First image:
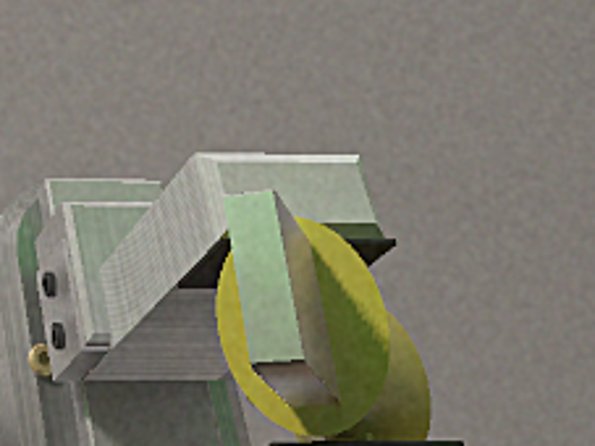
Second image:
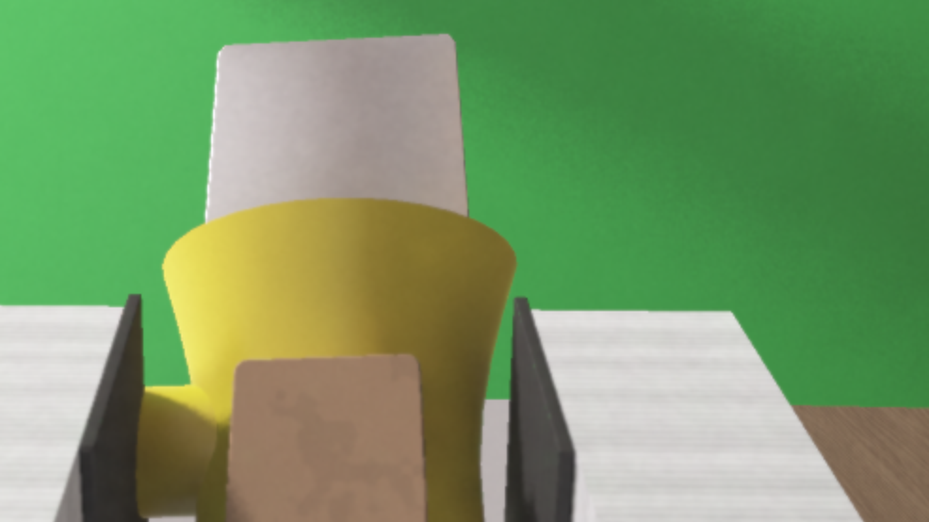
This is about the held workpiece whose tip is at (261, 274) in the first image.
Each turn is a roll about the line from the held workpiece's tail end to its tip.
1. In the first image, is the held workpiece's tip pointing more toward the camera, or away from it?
toward
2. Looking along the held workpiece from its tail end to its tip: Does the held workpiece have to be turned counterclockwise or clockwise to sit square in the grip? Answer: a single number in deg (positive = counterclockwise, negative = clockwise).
-5
